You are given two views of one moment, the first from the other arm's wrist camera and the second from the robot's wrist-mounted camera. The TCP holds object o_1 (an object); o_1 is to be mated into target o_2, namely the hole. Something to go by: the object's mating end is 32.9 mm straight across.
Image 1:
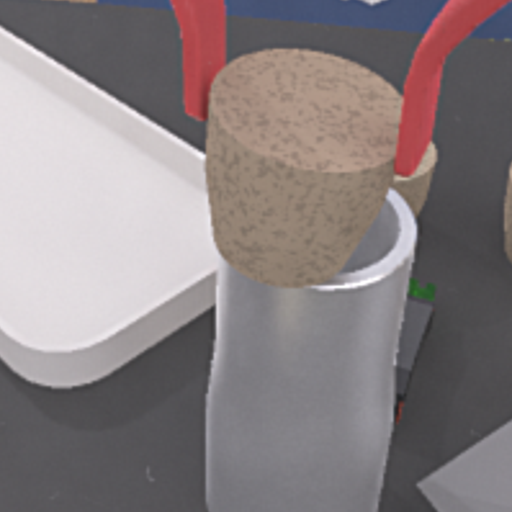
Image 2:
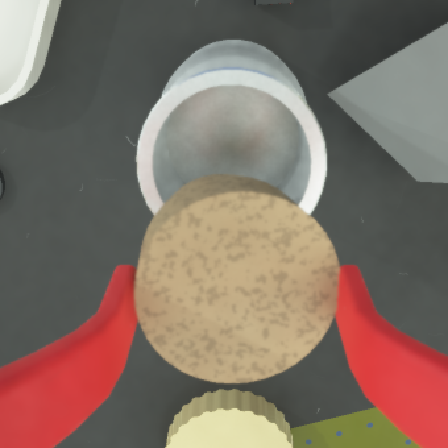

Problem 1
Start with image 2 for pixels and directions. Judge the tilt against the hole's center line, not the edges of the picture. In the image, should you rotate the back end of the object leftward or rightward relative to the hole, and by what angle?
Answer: Leftward, 7.5°
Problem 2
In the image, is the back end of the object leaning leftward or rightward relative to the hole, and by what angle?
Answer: Rightward, 7.5°
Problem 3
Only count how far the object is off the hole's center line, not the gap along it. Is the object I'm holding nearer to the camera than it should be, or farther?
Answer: It's farther than it should be.
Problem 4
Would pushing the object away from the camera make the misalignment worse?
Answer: Yes
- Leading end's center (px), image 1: x=280, y=237
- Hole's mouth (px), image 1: x=317, y=219
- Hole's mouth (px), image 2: x=231, y=166
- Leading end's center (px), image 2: x=219, y=234
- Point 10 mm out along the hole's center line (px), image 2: x=231, y=177
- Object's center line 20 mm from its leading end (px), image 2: x=231, y=269
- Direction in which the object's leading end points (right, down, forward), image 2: [-0.13, -0.36, 0.93]
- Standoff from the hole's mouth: 4.5 mm
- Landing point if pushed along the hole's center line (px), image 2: x=220, y=228
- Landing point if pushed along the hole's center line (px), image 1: x=279, y=255
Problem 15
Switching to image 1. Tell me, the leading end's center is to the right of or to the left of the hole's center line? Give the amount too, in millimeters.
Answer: 6.8 mm left
